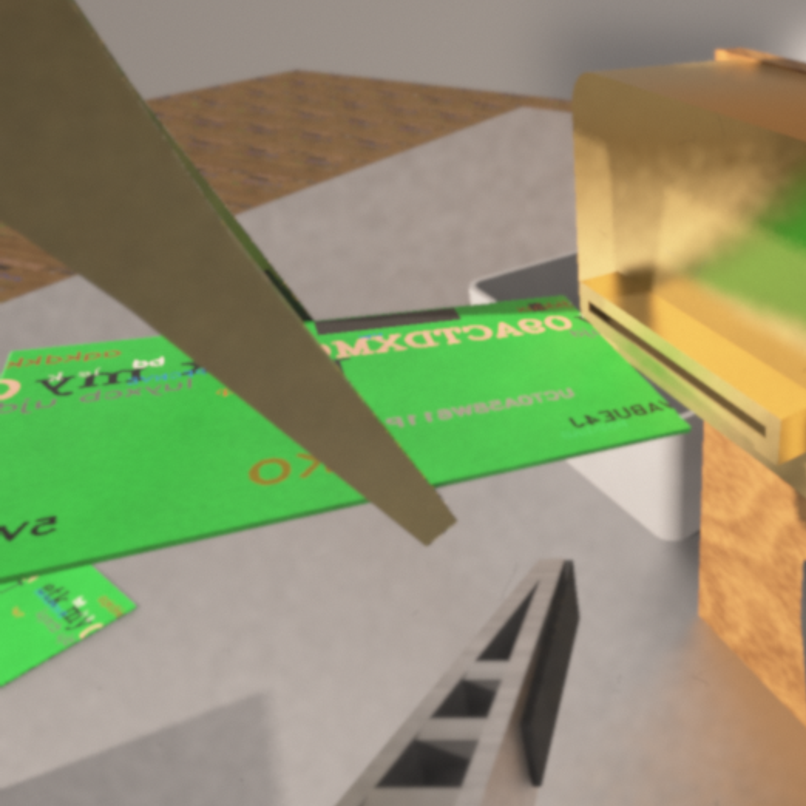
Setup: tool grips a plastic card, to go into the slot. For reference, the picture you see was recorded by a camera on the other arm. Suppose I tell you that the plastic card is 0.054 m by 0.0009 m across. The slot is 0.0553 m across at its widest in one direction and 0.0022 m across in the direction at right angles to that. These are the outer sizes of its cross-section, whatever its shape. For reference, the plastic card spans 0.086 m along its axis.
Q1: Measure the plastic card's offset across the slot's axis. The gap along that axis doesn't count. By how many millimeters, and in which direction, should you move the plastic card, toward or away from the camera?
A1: 3.1 mm toward the camera

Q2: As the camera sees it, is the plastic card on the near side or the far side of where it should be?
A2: the far side

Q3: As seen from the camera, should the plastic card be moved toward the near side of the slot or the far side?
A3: near

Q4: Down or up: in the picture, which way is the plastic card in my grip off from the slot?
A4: up

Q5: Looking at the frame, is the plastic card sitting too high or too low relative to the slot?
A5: Too high

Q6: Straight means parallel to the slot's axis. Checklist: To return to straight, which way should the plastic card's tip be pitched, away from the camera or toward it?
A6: The tip should be pitched 2° away from the camera.

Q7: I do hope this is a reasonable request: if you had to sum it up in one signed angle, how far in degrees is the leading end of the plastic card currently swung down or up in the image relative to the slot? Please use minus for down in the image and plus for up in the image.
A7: -10°

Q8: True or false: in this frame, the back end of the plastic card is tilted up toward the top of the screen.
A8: True

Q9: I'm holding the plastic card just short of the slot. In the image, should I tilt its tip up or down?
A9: Up
